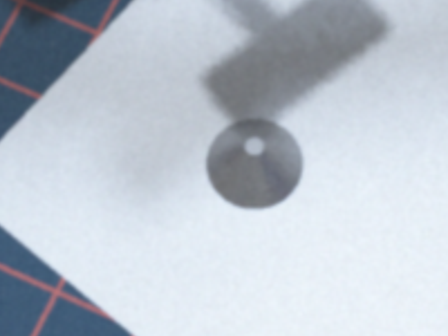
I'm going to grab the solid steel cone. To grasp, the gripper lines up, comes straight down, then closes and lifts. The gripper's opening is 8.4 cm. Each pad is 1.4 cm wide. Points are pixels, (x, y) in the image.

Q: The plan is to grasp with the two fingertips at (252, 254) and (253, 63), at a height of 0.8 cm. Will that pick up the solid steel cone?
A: No
